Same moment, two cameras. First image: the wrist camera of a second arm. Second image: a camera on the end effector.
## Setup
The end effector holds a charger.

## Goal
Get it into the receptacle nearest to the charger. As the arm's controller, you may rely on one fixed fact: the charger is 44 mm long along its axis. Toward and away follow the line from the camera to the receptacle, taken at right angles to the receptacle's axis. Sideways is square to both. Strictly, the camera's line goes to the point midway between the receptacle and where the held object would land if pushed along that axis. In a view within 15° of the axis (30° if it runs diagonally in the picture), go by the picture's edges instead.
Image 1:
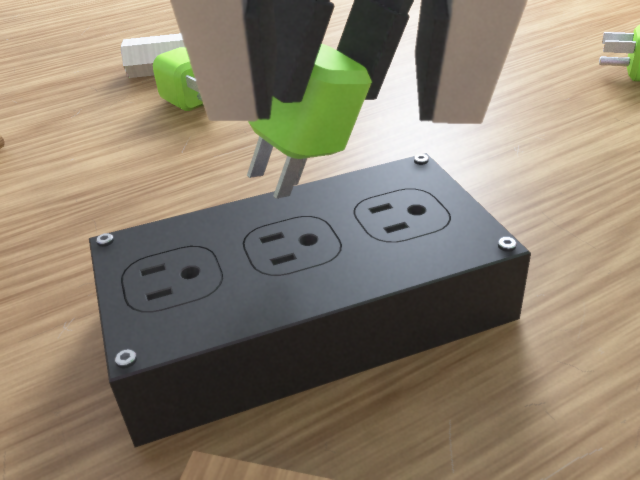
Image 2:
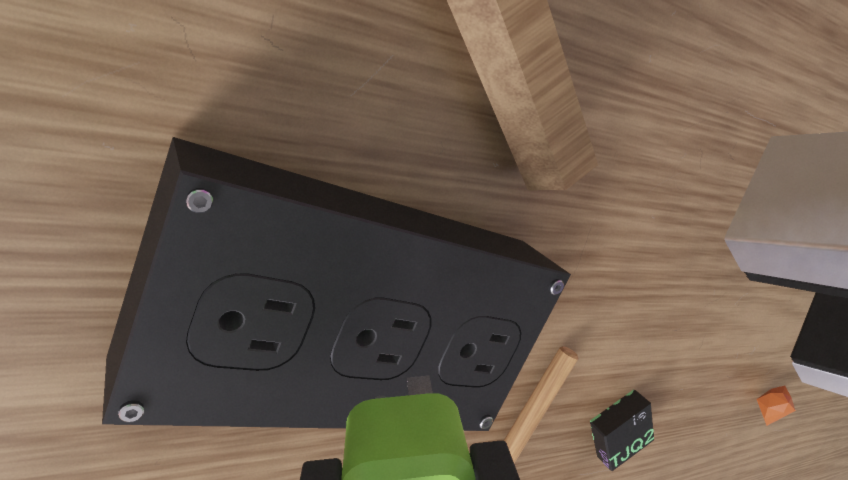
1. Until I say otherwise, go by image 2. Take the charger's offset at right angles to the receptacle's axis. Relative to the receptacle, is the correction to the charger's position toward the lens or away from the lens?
Toward the lens
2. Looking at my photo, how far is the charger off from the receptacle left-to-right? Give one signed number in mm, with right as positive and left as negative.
-4.8 mm
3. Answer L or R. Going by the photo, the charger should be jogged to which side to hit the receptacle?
R
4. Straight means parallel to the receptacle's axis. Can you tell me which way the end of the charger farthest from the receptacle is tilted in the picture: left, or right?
Left
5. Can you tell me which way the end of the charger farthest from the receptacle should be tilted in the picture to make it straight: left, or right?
Right
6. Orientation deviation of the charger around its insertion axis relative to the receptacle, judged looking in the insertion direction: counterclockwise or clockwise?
counterclockwise
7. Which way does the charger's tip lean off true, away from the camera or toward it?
Away
